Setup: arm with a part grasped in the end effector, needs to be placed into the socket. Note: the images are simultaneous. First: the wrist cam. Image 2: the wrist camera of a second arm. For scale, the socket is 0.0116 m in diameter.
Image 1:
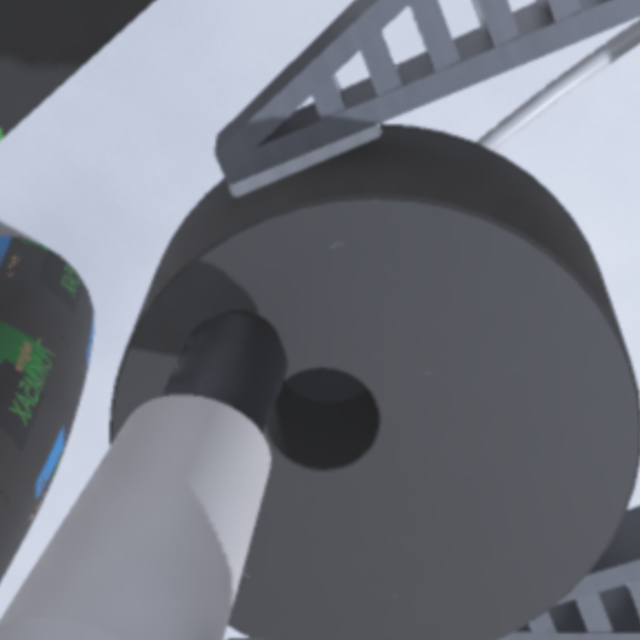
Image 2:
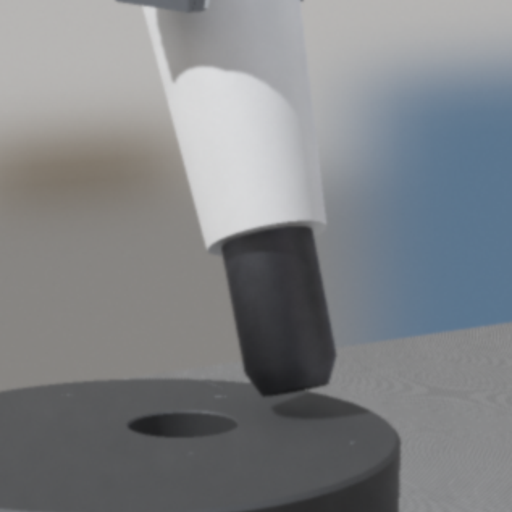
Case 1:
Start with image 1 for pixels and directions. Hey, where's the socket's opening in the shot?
(321, 420)

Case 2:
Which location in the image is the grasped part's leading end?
(245, 339)

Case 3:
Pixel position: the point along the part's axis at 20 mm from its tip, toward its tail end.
(185, 473)

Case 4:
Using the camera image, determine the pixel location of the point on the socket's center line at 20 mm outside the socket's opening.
(312, 513)

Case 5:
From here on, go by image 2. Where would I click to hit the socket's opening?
(183, 423)

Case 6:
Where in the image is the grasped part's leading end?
(295, 390)

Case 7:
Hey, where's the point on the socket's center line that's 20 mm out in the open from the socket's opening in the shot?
(179, 233)

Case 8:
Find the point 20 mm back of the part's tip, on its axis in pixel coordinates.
(261, 210)

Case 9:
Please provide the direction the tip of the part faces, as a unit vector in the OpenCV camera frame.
[0.18, 0.98, -0.04]

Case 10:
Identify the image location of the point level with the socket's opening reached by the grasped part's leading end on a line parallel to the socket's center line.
(295, 415)

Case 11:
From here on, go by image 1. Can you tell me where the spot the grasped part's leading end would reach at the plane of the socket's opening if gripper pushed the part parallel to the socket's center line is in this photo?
(247, 328)

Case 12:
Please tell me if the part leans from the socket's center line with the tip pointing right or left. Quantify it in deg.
8.9 degrees right

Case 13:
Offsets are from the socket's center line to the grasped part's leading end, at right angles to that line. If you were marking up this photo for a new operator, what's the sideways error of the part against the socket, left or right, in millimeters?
Left, 8.9 mm

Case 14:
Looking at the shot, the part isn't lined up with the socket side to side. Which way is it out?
Left

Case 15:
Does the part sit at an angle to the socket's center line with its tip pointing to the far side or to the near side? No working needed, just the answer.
Near side

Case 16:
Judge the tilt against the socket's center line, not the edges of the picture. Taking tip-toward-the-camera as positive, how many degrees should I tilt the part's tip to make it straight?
-17.2 degrees

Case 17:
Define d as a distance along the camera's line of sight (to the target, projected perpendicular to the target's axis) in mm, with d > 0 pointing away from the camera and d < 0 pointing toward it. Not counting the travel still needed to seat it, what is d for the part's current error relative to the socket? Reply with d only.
-8.9

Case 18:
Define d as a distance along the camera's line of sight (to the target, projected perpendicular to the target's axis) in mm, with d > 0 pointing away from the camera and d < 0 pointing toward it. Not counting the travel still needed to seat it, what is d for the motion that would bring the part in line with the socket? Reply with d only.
8.9
